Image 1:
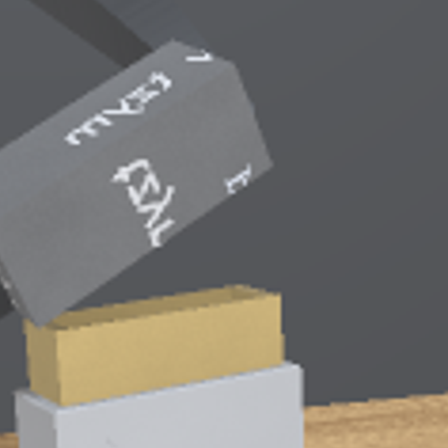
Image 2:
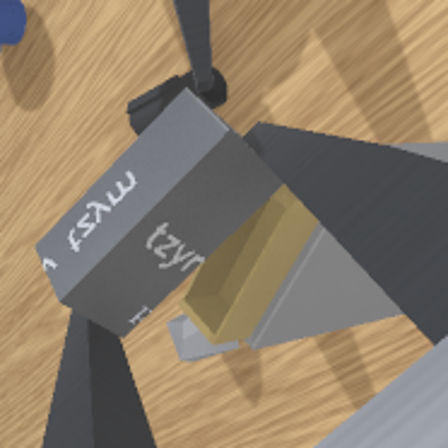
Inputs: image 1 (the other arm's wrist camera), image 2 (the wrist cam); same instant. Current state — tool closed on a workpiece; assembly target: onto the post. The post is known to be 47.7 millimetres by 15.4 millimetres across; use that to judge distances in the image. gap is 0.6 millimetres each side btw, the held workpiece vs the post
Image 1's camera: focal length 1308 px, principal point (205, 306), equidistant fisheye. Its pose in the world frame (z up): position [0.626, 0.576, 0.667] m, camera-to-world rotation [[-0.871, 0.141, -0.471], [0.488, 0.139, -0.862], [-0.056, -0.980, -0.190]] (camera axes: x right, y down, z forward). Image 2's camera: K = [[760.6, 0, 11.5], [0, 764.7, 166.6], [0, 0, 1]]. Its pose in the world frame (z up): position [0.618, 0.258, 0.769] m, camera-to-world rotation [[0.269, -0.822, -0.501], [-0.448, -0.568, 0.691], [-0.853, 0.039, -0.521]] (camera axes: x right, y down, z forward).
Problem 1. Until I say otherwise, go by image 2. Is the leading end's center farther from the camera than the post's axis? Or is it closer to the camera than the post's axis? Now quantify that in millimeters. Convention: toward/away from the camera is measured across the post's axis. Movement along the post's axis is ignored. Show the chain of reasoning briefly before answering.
Image 2: leading end at (183, 236), post at (231, 257)
Image 1: leading end at (130, 227), post at (154, 306)
Let g be the gap along the axis, d the offset away from image 2's camera, and s the offset downward in image 2
s ≈ -6.7 mm
In image 2 it looks 10.1 mm out along the axis: 0.69 g + 0.73 d + 0.02 s = 10.1
In image 1 it looks 15.0 mm out along the axis: 0.98 g - 0.06 d + 0.18 s = 15.0
Solving: g = 16.4 mm, d = -1.5 mm
Answer: Closer, 1.5 mm

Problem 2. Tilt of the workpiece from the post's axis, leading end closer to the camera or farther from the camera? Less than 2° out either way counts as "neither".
Farther

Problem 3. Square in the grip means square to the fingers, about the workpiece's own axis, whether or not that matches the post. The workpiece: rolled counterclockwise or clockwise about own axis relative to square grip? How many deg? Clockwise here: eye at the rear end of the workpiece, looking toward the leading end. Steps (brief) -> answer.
Across its leading end, its midline runs from (109, 309) to (263, 157)
Square in the fingers, that would run from (109, 309) to (263, 157)
So it's rolled about 0°
Answer: 0°

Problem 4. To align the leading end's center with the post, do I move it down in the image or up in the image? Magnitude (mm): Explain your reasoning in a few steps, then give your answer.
Leading end at (183, 236), post at (231, 257)
Gap along the axis ≈ 16.4 mm
Pushed straight on, it lands at (230, 230)
Its miss has a component of 26.7 px up in the image
Scale that way ≈ 3.96 px/mm
Offset = 26.7 / 3.96 = 6.7 mm
Answer: Down, 6.7 mm

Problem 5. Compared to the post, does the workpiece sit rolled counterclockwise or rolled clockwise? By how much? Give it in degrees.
0°

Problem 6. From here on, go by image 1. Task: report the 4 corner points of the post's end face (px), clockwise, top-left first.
(24, 318), (239, 285), (280, 294), (55, 331)

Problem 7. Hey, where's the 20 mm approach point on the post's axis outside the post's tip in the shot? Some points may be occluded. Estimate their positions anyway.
(147, 203)

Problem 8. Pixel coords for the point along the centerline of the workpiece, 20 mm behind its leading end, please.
(90, 140)

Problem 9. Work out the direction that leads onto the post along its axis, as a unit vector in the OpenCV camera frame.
[0.06, 0.98, 0.19]

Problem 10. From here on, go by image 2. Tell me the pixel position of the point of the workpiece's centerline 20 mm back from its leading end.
(131, 199)

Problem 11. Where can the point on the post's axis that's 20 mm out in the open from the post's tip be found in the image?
(173, 266)

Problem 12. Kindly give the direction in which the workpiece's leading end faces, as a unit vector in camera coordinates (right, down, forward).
[0.72, 0.48, 0.51]

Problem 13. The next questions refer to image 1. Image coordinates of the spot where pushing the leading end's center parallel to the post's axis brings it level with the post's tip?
(136, 313)
